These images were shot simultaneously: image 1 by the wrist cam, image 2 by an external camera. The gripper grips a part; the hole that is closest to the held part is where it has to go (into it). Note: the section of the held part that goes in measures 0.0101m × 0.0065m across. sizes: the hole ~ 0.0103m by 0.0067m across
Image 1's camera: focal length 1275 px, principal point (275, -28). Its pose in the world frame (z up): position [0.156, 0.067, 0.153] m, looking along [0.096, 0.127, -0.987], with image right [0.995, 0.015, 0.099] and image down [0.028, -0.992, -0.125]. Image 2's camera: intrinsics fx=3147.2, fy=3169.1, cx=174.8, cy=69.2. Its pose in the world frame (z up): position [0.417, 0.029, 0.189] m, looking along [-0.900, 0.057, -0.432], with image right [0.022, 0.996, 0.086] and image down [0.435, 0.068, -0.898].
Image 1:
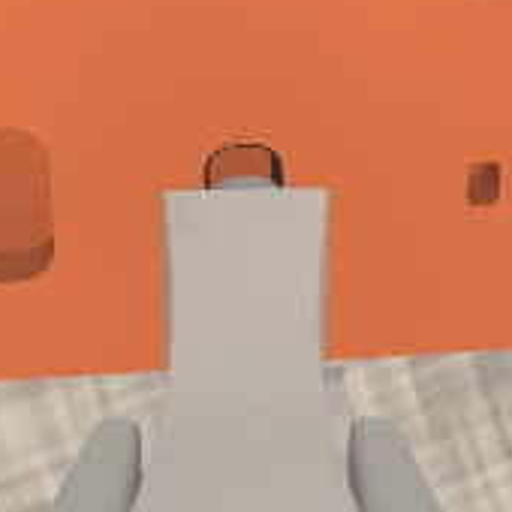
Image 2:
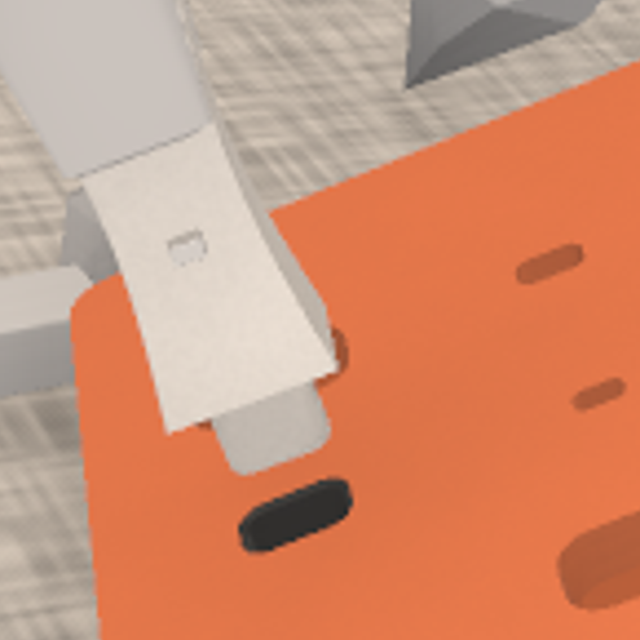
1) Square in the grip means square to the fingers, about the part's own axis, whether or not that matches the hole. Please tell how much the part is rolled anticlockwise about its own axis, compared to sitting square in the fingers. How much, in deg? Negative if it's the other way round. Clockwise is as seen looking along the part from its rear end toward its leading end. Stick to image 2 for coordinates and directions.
0

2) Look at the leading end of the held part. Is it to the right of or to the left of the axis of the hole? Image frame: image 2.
right

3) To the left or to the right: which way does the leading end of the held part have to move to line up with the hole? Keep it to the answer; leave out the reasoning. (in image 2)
left

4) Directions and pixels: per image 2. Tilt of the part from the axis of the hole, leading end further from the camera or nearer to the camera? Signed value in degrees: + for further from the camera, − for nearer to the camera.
-5

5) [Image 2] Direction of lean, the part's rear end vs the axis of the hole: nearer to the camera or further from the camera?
further
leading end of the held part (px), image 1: (246, 221)
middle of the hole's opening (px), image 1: (243, 195)
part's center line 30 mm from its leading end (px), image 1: (245, 432)
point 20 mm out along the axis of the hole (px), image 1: (262, 314)
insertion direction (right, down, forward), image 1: [-0.11, -0.35, 0.93]
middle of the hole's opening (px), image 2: (295, 515)
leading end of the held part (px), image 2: (281, 446)
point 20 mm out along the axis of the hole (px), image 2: (215, 351)
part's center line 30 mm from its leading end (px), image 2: (164, 174)
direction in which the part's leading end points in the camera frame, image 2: [0.36, 0.86, 0.36]
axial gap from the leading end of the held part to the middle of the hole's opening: 8 mm
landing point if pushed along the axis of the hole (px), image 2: (310, 507)
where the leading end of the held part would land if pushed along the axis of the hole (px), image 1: (239, 182)

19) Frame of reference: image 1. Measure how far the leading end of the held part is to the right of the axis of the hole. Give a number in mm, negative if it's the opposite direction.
0
